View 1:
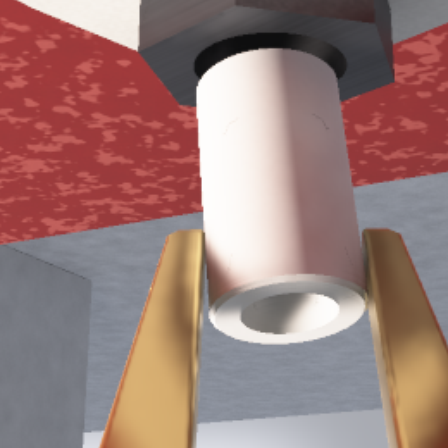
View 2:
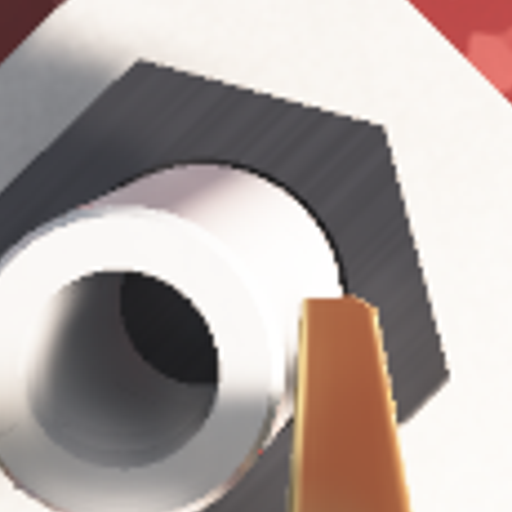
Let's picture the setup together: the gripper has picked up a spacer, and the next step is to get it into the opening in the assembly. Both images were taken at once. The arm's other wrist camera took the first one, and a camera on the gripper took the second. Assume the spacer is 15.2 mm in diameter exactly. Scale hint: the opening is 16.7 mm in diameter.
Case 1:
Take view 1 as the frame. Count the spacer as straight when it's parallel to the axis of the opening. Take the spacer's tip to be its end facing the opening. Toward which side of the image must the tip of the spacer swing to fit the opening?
Right

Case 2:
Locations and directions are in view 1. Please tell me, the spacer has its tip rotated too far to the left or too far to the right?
Too far to the left.

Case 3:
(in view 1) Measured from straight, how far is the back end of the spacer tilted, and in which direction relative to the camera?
10°, toward the camera

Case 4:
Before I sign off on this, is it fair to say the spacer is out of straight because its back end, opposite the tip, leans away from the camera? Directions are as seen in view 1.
No
